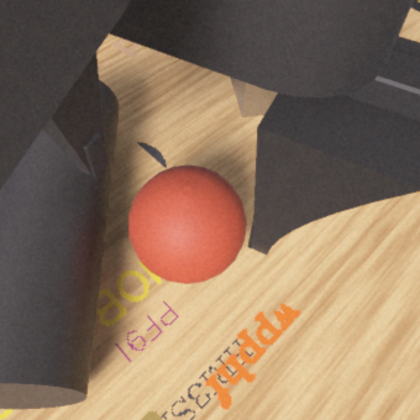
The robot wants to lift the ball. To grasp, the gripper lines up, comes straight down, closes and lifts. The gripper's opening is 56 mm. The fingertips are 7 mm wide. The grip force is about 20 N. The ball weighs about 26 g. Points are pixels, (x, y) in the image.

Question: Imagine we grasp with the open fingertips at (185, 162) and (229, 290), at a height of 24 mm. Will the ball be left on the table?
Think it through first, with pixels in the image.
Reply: Way in: clear.
The fingers overlap it by 19 mm from their tips.
Width at the pads: 41 mm
Once gripped, the pads press on it about 15° from head-on.
Weight: about 26 g
Center of mass: (187, 223), 6 mm horizontally from the middle of where it's gripped
The pads can hold that.
Answer: No
